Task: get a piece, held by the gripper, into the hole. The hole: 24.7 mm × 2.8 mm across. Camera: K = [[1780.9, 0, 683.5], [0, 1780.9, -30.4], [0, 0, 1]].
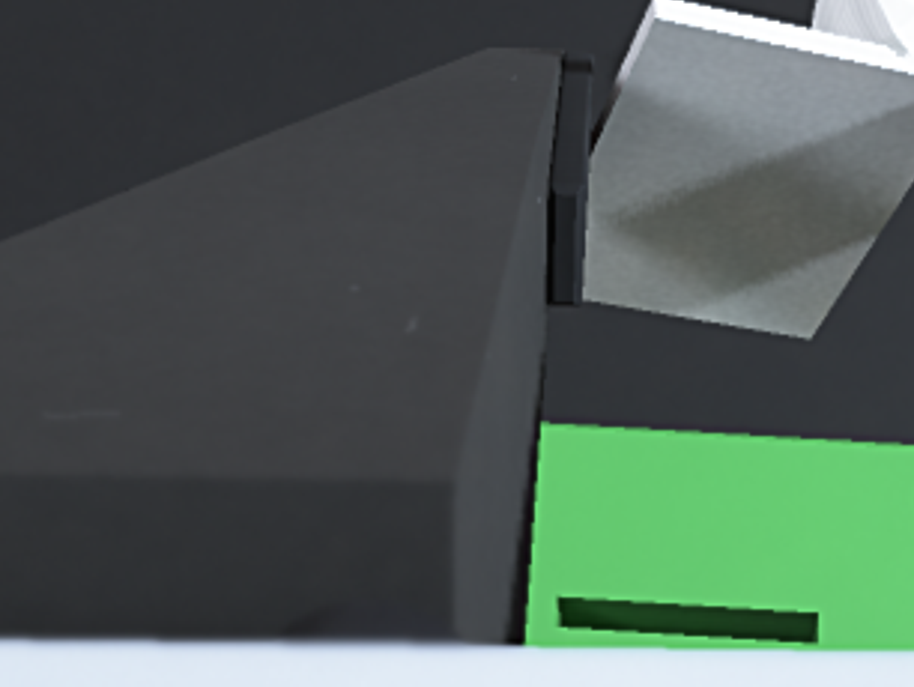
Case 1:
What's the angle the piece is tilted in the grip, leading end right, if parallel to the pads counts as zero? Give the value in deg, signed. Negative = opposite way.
-16

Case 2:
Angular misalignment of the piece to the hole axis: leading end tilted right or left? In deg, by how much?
19° left

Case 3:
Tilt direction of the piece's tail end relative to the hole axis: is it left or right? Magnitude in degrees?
19° right

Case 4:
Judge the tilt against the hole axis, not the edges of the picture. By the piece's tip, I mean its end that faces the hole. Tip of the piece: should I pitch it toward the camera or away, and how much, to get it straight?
Away, 11°

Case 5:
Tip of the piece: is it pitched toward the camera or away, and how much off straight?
Toward, 11°

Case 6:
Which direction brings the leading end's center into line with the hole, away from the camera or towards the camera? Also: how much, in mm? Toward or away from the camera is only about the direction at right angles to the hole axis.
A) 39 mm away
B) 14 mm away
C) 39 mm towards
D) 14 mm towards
D

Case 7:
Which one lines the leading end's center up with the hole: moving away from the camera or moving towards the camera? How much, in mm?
14 mm towards

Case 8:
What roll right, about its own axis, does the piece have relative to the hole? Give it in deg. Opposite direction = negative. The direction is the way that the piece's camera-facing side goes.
4

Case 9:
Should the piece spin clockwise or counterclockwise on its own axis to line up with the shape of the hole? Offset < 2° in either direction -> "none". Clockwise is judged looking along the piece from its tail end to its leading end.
Clockwise

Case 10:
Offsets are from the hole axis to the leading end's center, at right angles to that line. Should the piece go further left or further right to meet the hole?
right

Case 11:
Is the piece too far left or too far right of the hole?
left

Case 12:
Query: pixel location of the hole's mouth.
(686, 620)

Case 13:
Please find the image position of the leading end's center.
(671, 305)

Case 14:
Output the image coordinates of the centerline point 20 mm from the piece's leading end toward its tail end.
(758, 149)

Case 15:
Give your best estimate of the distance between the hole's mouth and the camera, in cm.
17.8 cm

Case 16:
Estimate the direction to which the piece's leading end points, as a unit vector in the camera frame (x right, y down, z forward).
[-0.33, 0.70, 0.64]

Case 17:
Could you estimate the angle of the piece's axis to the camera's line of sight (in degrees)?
41

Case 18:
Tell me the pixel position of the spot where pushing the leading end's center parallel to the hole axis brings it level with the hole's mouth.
(673, 478)

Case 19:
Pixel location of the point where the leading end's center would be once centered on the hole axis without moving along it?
(687, 468)

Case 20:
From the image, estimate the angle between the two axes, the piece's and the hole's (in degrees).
22
